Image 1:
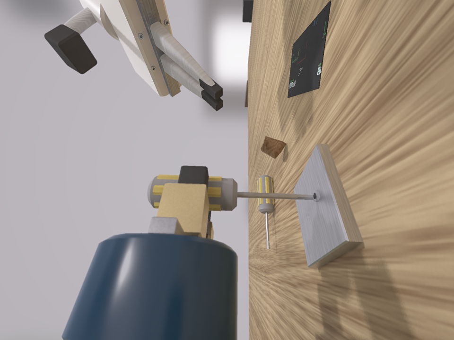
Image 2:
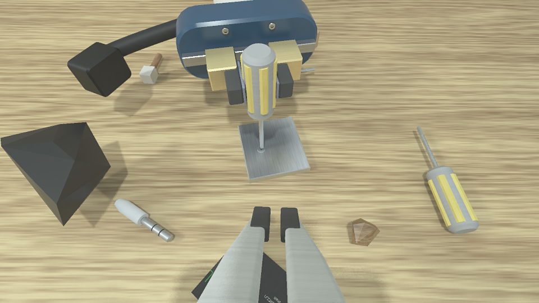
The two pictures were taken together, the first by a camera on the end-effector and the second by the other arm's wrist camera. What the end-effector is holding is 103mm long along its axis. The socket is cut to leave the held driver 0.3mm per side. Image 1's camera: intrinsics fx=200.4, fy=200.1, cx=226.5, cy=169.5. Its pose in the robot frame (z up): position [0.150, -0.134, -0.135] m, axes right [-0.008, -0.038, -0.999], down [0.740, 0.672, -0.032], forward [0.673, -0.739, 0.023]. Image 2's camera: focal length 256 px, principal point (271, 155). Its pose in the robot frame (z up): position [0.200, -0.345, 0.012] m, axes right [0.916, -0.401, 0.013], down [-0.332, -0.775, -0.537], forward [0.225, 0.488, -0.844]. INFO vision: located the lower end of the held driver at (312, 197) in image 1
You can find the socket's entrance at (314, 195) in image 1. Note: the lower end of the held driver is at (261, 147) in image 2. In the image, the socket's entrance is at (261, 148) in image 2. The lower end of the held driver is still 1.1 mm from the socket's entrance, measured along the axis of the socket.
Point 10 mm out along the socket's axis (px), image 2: (260, 142)
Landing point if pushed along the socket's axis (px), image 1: (314, 197)
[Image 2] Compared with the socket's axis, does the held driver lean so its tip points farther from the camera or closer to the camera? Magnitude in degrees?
0.0°
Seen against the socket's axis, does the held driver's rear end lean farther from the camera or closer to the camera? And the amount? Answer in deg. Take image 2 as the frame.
0.0°
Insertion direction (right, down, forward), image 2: [-0.01, 0.54, 0.84]
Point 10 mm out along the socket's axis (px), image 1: (298, 195)
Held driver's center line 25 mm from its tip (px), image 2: (261, 130)
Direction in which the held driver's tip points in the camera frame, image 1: [1.00, 0.03, -0.02]
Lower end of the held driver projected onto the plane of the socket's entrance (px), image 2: (261, 147)
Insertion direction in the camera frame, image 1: [1.00, 0.03, -0.02]
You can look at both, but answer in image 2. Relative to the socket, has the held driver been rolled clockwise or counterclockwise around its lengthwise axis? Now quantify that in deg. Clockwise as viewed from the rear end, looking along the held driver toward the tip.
Unclear from this view: somewhere between 24.0° clockwise and 36.0° counterclockwise. I'd look again from closer, or from another side.
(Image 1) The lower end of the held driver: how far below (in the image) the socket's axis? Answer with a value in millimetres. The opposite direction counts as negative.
1
